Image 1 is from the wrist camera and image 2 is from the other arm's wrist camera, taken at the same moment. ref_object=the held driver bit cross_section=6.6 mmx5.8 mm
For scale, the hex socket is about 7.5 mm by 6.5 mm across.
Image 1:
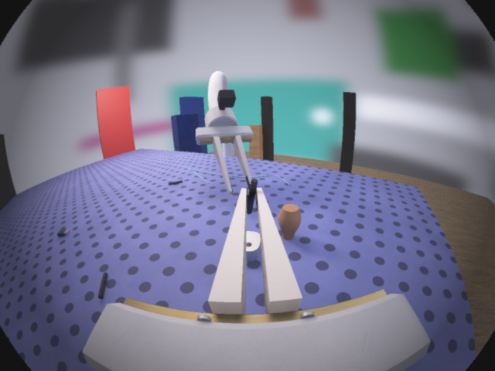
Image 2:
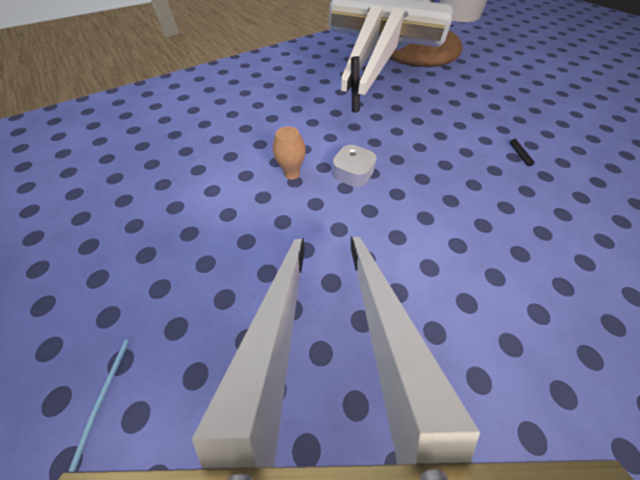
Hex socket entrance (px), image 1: (248, 244)
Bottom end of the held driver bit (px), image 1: (248, 212)
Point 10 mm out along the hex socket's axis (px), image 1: (248, 237)
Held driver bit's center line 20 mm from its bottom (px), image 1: (251, 195)
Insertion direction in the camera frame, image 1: [0.04, 0.93, 0.37]
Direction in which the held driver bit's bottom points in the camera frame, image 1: [-0.14, 0.84, 0.52]
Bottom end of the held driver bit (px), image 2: (355, 111)
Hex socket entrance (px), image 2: (352, 152)
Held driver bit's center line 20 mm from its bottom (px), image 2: (355, 83)
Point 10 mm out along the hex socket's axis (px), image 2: (353, 143)
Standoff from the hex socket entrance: 40 mm
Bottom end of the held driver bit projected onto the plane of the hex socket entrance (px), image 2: (350, 153)
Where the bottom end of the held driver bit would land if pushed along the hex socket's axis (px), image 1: (250, 243)

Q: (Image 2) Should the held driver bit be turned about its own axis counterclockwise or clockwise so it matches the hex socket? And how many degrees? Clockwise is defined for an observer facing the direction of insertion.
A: Can't tell exactly from this view: probably between 45° clockwise and 5° counterclockwise. A closer look or another angle would help.

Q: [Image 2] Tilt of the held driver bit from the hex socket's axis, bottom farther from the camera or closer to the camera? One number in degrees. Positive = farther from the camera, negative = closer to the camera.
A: -12

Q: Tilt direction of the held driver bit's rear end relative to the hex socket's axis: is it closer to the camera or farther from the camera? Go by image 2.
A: Farther

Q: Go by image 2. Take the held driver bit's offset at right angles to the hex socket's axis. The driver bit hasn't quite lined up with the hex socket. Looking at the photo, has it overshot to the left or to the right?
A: It has overshot to the left.

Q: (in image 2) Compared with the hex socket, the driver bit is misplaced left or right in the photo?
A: Left

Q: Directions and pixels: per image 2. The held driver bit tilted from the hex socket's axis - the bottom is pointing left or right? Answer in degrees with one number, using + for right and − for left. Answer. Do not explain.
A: 8

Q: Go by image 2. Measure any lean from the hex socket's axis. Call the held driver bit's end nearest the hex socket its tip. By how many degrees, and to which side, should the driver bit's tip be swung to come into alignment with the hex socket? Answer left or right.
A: 8 degrees, left
